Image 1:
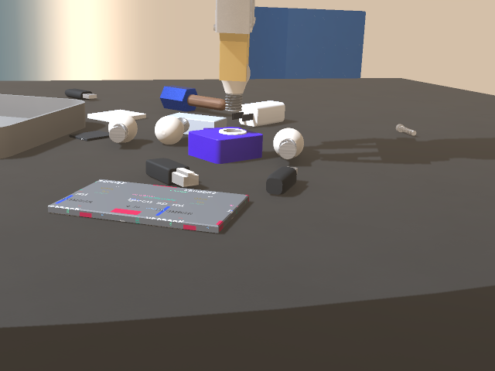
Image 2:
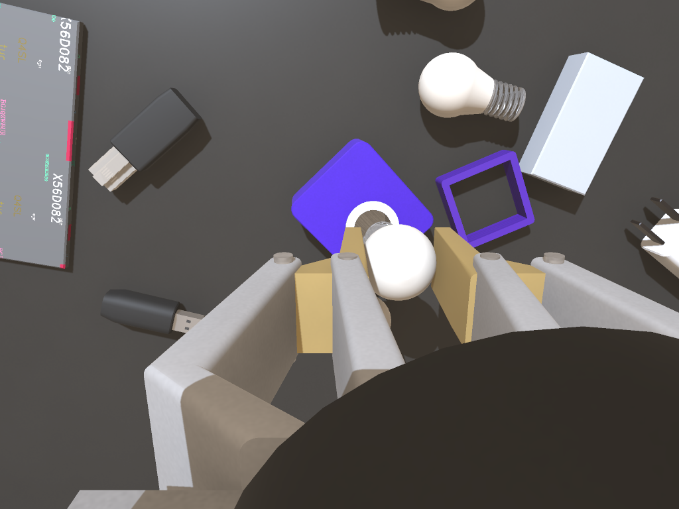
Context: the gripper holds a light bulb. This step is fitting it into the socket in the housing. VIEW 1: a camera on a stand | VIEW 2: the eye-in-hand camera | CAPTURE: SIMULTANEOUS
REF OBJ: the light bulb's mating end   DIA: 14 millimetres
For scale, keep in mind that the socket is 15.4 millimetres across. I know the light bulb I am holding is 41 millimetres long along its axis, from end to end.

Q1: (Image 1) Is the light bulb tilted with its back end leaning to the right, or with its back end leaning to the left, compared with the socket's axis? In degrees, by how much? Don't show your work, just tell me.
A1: 0°

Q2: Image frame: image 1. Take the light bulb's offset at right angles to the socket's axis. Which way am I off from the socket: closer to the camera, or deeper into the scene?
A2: Deeper into the scene.

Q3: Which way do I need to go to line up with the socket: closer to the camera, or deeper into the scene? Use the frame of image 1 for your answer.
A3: Closer to the camera.
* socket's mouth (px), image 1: [232, 130]
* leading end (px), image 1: [233, 110]
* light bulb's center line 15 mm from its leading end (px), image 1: [234, 91]
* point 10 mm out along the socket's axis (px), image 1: [233, 118]
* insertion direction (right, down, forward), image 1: [-0.04, 0.97, 0.26]
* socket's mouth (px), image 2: [372, 228]
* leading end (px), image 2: [382, 238]
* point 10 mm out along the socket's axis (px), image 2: [376, 234]
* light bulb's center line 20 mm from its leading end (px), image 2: [392, 253]
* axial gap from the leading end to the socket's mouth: 16.1 mm
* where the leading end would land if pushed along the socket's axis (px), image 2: [375, 228]
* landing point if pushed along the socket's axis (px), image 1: [232, 130]

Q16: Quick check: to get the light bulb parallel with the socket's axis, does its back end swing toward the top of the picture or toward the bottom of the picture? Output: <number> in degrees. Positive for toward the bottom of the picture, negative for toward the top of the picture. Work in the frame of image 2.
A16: 0
